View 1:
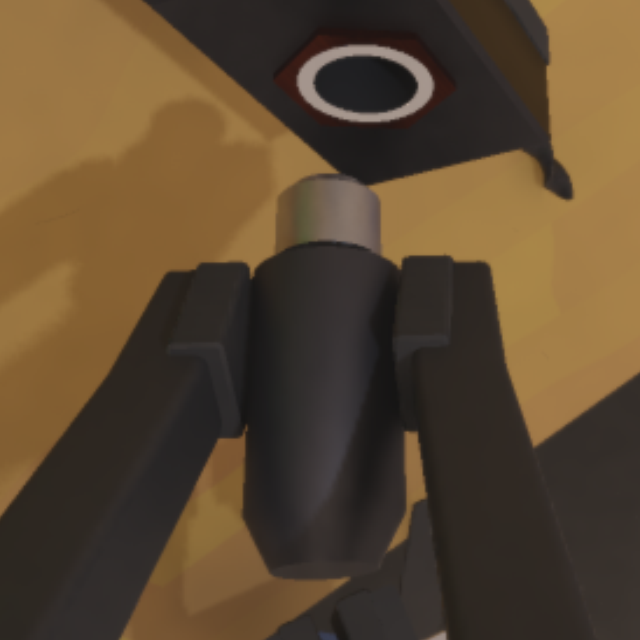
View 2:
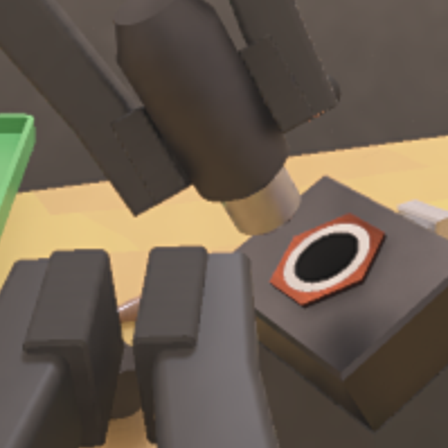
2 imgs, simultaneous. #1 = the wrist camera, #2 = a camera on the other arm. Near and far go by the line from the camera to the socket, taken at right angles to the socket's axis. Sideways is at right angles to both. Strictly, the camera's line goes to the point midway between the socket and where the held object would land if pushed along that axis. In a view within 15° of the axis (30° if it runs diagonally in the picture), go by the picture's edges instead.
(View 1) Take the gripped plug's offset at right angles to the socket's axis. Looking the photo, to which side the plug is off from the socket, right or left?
Left

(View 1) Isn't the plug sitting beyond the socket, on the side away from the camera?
Yes

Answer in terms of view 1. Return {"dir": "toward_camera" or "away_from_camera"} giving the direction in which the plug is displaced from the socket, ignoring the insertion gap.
{"dir": "away_from_camera"}
